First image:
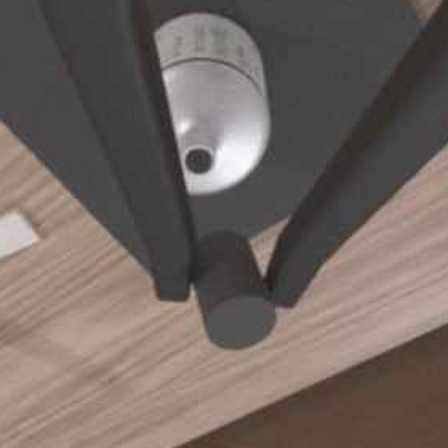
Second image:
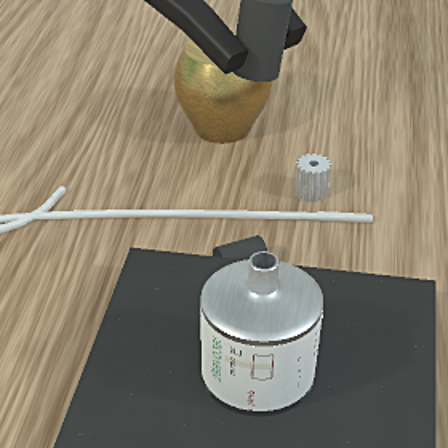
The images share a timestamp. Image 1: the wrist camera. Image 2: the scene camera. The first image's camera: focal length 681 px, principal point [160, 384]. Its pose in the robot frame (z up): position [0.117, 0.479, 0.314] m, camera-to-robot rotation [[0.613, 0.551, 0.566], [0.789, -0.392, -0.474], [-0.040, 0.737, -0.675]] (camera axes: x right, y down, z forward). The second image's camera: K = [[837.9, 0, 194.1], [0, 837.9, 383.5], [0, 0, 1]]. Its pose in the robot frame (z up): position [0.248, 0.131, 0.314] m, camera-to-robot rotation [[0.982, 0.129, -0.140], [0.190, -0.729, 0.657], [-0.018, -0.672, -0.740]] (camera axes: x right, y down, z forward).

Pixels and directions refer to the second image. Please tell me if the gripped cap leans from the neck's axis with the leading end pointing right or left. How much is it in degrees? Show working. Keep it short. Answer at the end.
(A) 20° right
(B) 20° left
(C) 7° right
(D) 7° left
Leading end at [254, 72]
20 mm back along its center line: [264, 15]
If it were straight, that would be at [256, 17]
The difference has a component of 7.2 px right
At about 2.89 px/mm, that's 7.2 / 2.89 = 2.5 mm
Its tail end leans asin(2.5 / 20) = 7° that way, so its leading end points left
Final answer: D

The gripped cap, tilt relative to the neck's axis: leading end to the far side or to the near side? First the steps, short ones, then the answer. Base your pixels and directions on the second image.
If it were straight, the gripped cap would be seen about 63° from end-on
It's seen about 70° from end-on
Its tail end leans 70 - 63 = 7° to the far side, so its leading end points to the near side
Final answer: near side

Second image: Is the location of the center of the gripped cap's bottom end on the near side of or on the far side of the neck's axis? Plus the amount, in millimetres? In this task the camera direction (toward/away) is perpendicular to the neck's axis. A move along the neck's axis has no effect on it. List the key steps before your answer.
The second image: leading end at [254, 72], neck at [264, 260]
The first image: leading end at [219, 257], neck at [198, 161]
Let g be the gap along the axis, d the offset away from the second image's camera, and s the offset to the right in the second image
s ≈ -7.0 mm
In the second image it looks 67.4 mm out along the axis: 0.77 g + 0.63 d + 0.01 s = 67.4
In the first image it looks 24.6 mm out along the axis: 0.49 g - 0.58 d + 0.65 s = 24.6
Solving: g = 76.1 mm, d = 14.1 mm
Final answer: 14.1 mm to the far side

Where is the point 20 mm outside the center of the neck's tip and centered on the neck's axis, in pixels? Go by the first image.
[198, 191]

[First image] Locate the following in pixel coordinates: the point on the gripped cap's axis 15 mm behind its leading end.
[231, 293]

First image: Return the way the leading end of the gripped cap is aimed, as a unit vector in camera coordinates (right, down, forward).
[-0.14, -0.73, 0.67]

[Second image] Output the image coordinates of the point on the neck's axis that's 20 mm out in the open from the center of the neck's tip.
[266, 221]

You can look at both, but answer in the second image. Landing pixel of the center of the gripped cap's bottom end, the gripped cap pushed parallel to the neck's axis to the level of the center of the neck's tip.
[248, 239]

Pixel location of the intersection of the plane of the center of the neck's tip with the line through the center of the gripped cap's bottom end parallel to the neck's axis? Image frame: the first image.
[215, 122]
